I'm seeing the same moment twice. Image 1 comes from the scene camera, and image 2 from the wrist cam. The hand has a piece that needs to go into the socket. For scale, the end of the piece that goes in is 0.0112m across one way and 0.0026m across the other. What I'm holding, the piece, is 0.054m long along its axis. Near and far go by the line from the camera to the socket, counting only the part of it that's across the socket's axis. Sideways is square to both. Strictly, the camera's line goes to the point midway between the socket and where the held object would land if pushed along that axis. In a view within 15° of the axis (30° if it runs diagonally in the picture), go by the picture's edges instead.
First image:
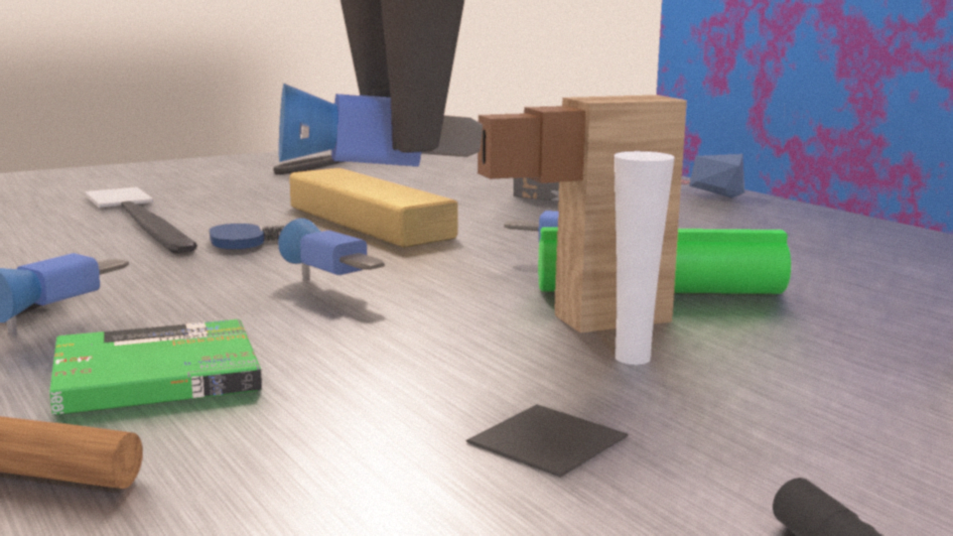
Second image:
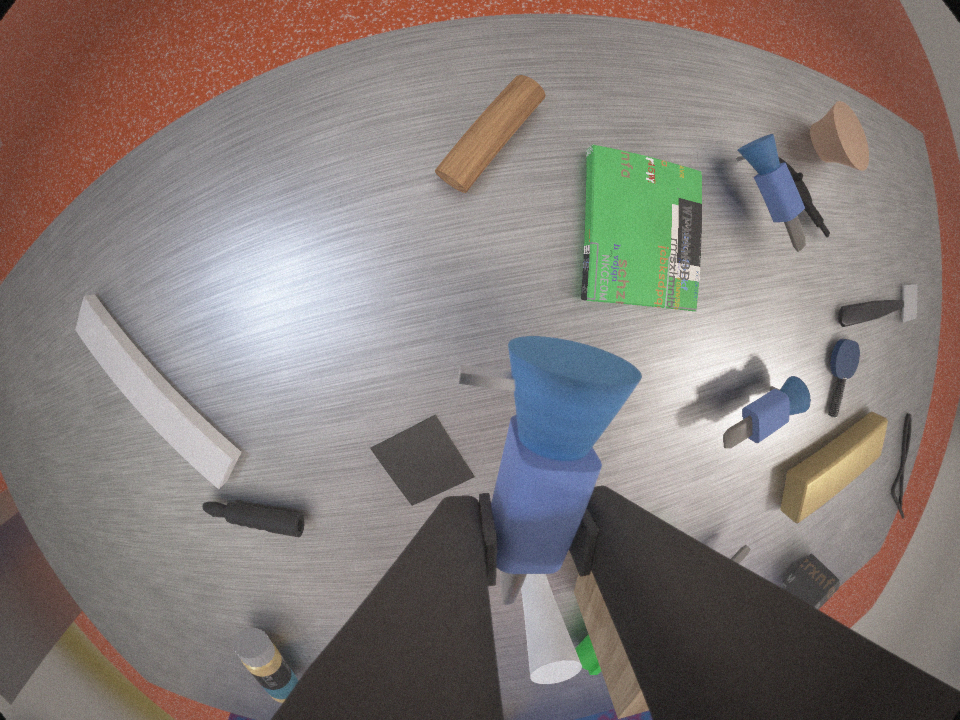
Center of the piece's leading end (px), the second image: (505, 591)
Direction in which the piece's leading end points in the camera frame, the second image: [-0.15, 0.93, 0.32]
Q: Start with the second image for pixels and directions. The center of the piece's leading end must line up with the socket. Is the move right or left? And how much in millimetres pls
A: Right, 46.6 mm
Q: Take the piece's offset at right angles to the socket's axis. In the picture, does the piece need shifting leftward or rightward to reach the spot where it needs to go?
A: It needs shifting rightward.
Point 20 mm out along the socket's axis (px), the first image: (429, 149)
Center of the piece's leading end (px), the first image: (480, 138)
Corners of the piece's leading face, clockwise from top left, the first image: (481, 124), (482, 124), (479, 152), (478, 151)
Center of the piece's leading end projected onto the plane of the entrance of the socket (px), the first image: (568, 134)
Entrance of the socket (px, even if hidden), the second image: (689, 585)
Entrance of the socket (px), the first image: (483, 146)
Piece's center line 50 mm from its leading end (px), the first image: (297, 124)
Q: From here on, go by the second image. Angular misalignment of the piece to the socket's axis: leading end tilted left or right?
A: Left
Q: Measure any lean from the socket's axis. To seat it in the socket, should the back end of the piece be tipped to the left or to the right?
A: left
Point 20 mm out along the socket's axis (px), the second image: (709, 541)
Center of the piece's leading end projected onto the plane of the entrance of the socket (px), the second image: (498, 652)
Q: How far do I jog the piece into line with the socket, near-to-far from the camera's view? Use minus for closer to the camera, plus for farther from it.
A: +48.0 mm
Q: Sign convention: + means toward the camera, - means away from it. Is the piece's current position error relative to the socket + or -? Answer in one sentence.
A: The error is +.
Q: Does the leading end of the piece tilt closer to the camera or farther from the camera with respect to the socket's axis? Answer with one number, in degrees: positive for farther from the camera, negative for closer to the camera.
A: 0
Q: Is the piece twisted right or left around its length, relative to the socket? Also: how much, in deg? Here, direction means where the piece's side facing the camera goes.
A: 0 deg
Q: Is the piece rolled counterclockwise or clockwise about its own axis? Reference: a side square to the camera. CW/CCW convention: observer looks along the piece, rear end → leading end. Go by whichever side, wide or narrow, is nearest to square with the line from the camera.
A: Counterclockwise
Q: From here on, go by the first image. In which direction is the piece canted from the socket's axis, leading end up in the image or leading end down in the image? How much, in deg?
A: Down, 7 deg
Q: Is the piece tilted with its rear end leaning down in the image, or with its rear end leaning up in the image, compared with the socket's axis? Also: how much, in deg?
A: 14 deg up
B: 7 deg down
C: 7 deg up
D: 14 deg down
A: C
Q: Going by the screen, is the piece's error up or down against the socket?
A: The error is up on the screen.
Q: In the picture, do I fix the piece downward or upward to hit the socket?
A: Fix it downward in the picture.
